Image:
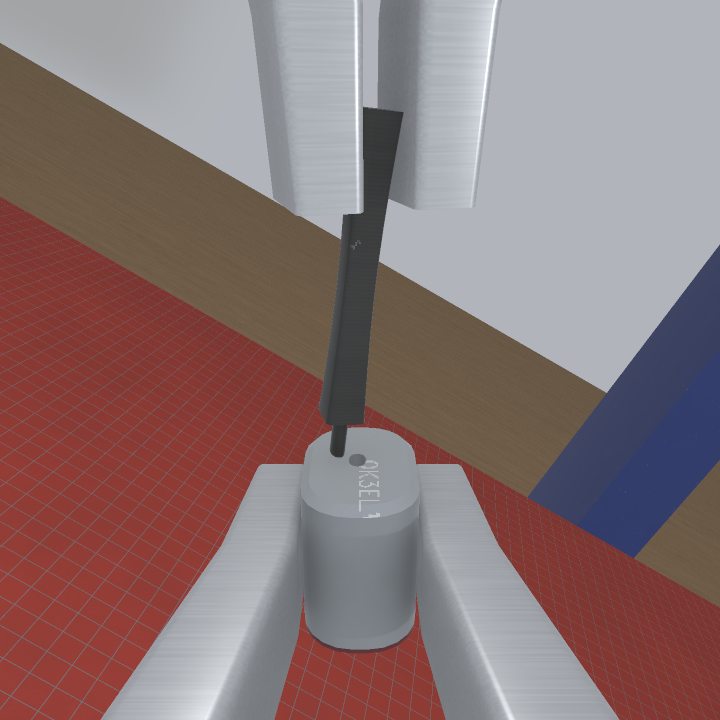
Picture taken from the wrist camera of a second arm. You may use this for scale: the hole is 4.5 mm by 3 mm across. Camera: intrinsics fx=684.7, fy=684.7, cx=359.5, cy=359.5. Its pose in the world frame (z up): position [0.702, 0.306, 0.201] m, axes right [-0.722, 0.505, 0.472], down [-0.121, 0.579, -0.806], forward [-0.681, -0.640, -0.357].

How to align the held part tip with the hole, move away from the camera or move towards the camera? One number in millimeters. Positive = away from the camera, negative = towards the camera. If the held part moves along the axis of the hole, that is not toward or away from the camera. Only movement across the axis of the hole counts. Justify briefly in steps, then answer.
Leading end at (336, 452), hole at (357, 459)
Gap along the axis ≈ 1.2 mm
Pushed straight in, it lands at (337, 458)
Its miss has a component of 1.3 px away from the camera
Scale that way ≈ 2.86 px/mm
Offset = 1.3 / 2.86 = 0.5 mm
So: -0.5
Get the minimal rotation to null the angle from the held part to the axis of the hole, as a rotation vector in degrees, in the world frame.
[4, 5, 0]
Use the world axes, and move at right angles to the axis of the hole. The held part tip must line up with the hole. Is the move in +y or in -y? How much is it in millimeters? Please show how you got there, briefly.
Move right ≈ 3.5 mm, along [-0.73, 0.49, 0.47]
Move away from the camera ≈ -0.5 mm, along [-0.57, -0.82, -0.05]
y: 3.5 × 0.49 + -0.5 × -0.82 = 2.1 mm
So: +y, 2.1 mm
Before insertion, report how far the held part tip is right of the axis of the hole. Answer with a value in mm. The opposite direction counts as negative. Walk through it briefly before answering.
Leading end at (336, 452), hole at (357, 459)
Gap along the axis ≈ 1.2 mm
Pushed straight in, it lands at (337, 458)
Its miss has a component of 20.2 px left
Scale that way ≈ 5.74 px/mm
Offset = 20.2 / 5.74 = 3.5 mm
So: -3.5
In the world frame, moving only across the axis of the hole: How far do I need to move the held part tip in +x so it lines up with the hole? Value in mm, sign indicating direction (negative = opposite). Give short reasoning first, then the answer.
Move right ≈ 3.5 mm, along [-0.73, 0.49, 0.47]
Move away from the camera ≈ -0.5 mm, along [-0.57, -0.82, -0.05]
x: 3.5 × -0.73 + -0.5 × -0.57 = -2.3 mm
So: -2.3
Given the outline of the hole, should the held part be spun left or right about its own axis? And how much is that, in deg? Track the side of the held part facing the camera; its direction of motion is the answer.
Left, 17°
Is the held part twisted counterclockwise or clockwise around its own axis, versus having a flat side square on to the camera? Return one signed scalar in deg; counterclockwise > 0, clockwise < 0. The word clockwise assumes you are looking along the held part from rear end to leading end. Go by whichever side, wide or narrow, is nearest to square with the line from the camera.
19
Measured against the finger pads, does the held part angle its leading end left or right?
Left
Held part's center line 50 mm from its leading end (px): (370, 155)
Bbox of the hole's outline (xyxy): [348, 453, 365, 465]
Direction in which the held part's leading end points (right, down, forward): [-0.11, 0.93, 0.36]
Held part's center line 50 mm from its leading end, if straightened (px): (332, 153)
